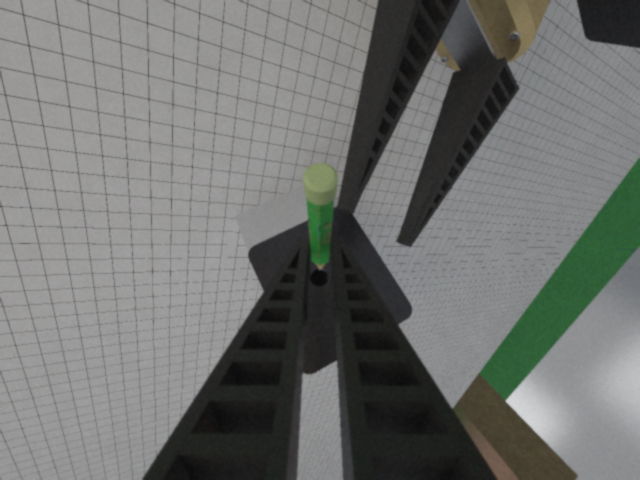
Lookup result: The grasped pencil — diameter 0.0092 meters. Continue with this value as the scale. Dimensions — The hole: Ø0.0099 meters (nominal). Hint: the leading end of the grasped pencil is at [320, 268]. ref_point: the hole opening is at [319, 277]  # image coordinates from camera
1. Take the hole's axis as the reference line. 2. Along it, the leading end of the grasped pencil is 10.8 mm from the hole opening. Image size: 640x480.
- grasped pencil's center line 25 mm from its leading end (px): [320, 253]
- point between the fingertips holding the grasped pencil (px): [320, 244]
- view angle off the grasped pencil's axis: 16.4°
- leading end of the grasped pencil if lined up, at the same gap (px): [319, 271]
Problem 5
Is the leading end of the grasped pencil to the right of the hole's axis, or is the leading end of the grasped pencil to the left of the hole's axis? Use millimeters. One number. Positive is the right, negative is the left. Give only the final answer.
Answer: 0.7
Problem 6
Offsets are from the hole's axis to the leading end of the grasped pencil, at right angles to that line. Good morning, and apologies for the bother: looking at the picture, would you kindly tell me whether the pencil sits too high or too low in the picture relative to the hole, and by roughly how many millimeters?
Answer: Too high, by 1.8 mm
